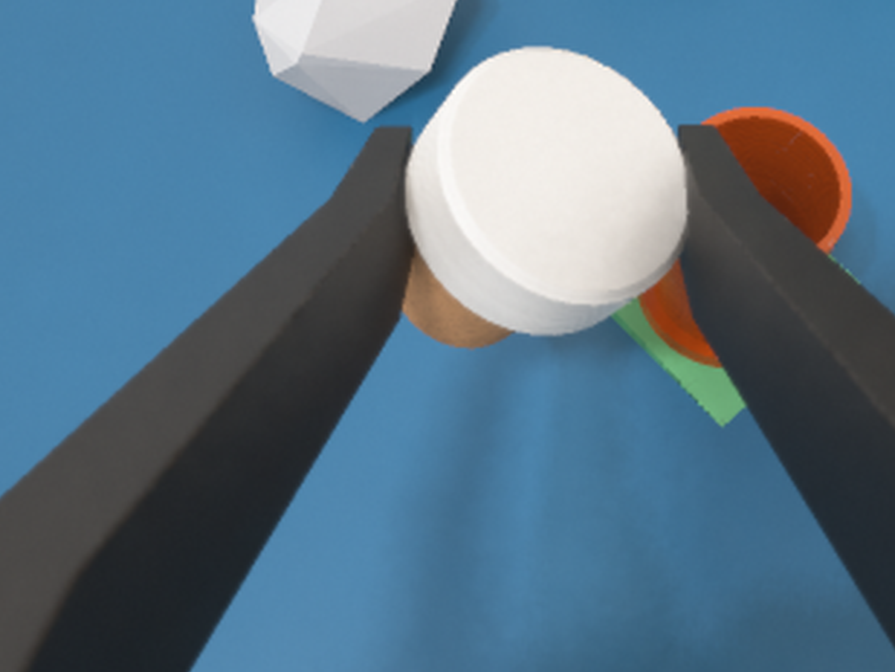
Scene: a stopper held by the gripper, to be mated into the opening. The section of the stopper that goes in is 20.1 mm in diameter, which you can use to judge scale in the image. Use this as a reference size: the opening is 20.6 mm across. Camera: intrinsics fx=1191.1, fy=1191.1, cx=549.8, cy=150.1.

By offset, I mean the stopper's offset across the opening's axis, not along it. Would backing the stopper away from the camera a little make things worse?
No
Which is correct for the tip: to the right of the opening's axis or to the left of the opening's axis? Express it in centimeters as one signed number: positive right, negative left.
-3.5
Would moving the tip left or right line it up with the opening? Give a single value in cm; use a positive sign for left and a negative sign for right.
-3.5
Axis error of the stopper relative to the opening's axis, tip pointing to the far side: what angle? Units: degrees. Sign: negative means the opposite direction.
-5.0
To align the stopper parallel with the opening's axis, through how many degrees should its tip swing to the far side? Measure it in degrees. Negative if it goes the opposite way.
5.0
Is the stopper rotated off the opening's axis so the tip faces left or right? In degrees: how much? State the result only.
23.8 degrees left
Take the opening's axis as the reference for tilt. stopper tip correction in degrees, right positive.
23.8
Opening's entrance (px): x=760, y=186
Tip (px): x=462, y=274
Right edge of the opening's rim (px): x=840, y=197
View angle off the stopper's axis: 28.9 degrees
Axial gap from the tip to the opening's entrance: 0.4 cm
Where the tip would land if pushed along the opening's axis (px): x=464, y=285
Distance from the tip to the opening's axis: 4.0 cm
